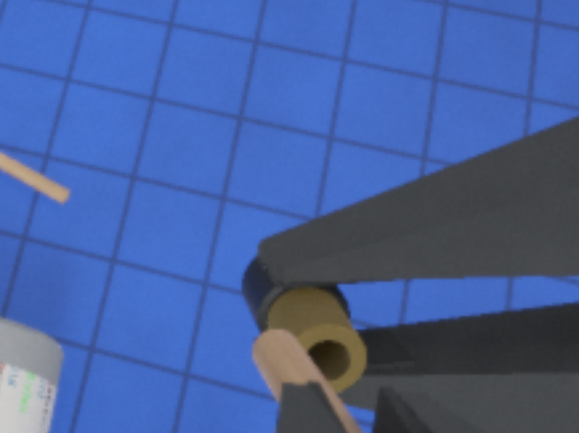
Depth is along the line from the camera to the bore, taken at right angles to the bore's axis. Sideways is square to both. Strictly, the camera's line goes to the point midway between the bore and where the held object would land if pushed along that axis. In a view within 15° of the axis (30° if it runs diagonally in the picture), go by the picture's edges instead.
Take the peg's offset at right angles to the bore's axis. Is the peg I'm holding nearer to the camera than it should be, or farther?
It's nearer than it should be.

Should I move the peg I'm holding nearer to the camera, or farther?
I should move it farther.

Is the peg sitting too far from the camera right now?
No

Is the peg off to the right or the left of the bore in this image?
The left

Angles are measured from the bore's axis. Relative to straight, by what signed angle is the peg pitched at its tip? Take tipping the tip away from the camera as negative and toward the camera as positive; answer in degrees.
-6°

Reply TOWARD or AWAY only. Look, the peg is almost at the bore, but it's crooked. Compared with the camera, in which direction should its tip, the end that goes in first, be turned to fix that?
TOWARD
